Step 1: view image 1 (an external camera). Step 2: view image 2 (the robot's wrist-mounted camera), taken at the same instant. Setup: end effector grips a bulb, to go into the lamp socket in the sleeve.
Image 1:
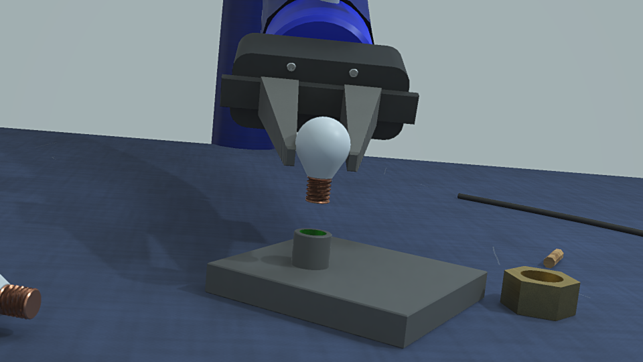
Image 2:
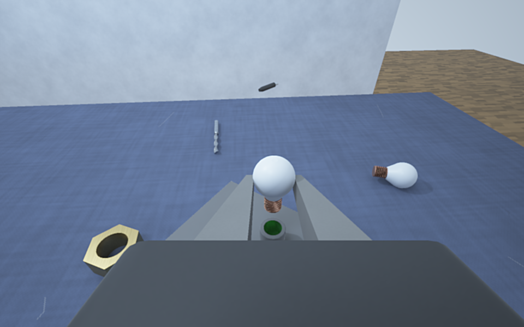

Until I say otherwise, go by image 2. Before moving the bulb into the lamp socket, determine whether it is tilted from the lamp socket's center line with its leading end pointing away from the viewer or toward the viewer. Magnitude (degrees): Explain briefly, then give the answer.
If it were straight, the bulb would be seen about 41° from end-on
It's seen about 41° from end-on
Its rear end leans 41 - 41 = 0°
Answer: 0 degrees
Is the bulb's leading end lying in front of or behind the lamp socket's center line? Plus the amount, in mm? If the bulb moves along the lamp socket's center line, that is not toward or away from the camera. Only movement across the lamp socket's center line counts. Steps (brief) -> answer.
Image 2: leading end at (272, 206), lamp socket at (272, 227)
Image 1: leading end at (317, 201), lamp socket at (313, 232)
Let g be the gap along the axis, d the offset away from image 2's camera, and s the offset to the right in image 2
s ≈ -0.7 mm
In image 2 it looks 13.6 mm out along the axis: 0.6 g + 0.8 d = 13.6
In image 1 it looks 14.6 mm out along the axis: 0.98 g - 0.22 d = 14.6
Solving: g = 16.0 mm, d = 5.0 mm
Answer: 5.0 mm behind
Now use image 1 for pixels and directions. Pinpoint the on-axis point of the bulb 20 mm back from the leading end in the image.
(321, 159)
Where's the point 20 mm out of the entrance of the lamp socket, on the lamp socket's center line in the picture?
(317, 191)
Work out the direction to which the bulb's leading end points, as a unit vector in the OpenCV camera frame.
[-0.10, 0.98, 0.16]
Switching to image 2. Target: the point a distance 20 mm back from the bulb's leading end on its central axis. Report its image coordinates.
(273, 185)
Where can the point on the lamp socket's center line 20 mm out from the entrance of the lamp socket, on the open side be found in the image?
(273, 208)
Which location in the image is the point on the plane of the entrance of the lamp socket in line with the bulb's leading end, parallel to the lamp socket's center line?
(272, 221)
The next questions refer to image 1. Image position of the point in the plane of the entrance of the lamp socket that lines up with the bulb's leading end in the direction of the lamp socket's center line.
(314, 234)
